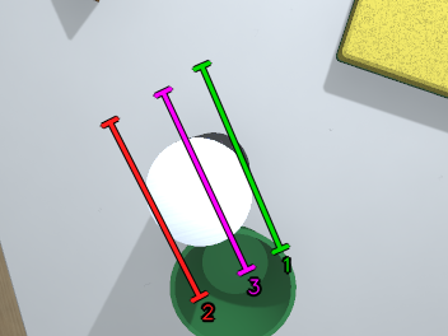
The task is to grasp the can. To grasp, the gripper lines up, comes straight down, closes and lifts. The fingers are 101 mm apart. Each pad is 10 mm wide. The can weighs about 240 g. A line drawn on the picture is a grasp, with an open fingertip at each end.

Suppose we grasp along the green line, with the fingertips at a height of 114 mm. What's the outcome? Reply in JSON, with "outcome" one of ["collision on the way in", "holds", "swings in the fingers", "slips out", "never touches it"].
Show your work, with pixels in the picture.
Open fingertips: (201, 66) and (280, 249)
Way in: clear.
The fingers overlap it by 20 mm from their tips.
They meet a corner or a slope.
That's too steep for friction to hold.
Answer: {"outcome": "slips out"}
